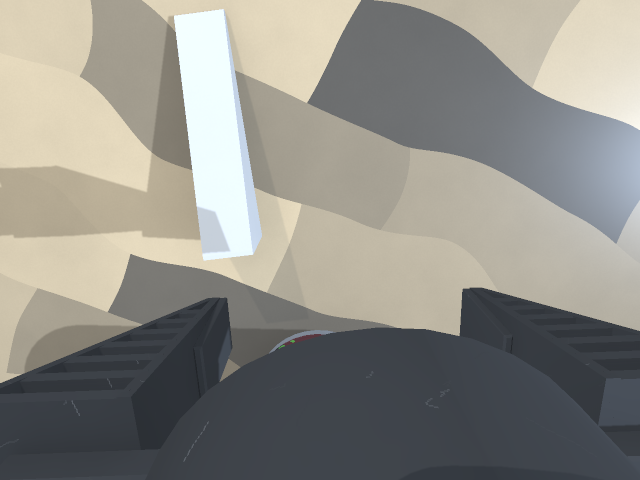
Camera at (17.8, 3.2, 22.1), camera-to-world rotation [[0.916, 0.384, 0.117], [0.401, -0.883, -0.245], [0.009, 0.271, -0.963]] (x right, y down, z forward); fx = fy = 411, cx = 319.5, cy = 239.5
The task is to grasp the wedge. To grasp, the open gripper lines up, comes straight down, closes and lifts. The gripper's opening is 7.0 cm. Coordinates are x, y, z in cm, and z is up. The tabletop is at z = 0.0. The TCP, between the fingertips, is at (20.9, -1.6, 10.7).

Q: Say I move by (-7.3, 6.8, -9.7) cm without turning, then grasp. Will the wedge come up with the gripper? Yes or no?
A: No

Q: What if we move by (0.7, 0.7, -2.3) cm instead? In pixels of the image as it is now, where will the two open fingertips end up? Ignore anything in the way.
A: (268, 283) and (464, 276)

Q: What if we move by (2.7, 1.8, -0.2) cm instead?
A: (334, 301) and (564, 292)

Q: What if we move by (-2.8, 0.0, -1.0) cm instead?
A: (155, 276) and (373, 268)
